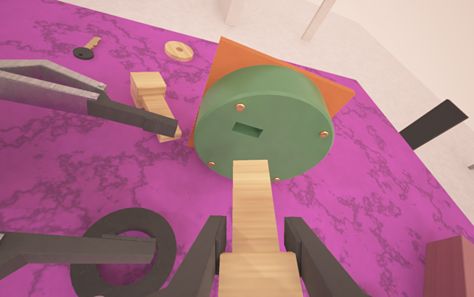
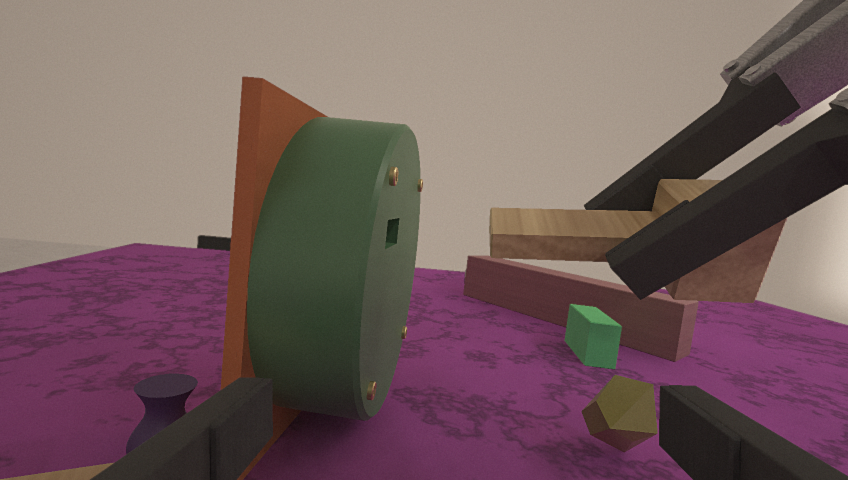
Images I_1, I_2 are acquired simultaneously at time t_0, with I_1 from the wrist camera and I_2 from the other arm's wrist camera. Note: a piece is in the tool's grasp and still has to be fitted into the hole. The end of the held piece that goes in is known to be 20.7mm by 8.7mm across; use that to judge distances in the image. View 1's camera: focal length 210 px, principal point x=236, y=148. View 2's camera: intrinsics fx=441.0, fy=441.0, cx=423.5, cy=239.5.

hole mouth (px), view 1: x=247, y=130
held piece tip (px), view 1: x=250, y=164
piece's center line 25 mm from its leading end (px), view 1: x=252, y=200
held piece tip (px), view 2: x=490, y=231
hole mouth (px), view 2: x=392, y=232
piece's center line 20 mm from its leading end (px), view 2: x=550, y=233
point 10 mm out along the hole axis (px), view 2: x=421, y=236
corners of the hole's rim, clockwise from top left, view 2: x=387, y=219, x=399, y=217, x=396, y=243, x=384, y=249
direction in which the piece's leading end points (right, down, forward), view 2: [-0.99, -0.03, 0.11]
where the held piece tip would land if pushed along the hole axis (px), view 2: x=393, y=220
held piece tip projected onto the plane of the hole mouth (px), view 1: x=249, y=126
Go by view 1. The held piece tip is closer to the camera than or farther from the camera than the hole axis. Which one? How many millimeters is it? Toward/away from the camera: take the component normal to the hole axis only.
3.9 mm closer
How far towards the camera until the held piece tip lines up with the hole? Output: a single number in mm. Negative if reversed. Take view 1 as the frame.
-3.9
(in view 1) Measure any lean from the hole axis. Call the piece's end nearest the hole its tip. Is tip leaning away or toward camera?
away
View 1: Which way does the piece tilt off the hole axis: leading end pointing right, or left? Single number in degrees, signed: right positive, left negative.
-2
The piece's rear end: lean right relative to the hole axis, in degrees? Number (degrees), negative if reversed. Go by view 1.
2
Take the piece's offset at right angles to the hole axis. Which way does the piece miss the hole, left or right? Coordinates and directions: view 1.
right
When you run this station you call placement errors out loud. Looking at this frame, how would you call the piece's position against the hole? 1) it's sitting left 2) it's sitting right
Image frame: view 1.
2
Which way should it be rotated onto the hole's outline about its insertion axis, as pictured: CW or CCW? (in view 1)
CW
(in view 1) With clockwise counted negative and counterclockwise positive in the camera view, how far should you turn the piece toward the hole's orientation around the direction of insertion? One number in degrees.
-23°
